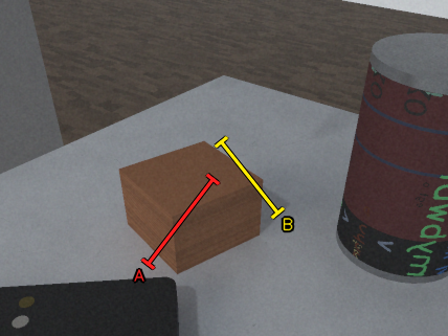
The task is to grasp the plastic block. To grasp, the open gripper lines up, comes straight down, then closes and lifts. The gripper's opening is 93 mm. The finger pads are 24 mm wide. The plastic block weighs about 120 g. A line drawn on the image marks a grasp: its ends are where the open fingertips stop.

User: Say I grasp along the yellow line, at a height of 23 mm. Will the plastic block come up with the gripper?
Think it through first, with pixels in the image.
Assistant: Open fingertips: (221, 142) and (277, 212)
Way in: clear.
The fingers overlap it by 17 mm from their tips.
They meet a corner or a slope.
That's too steep for friction to hold.
Answer: No
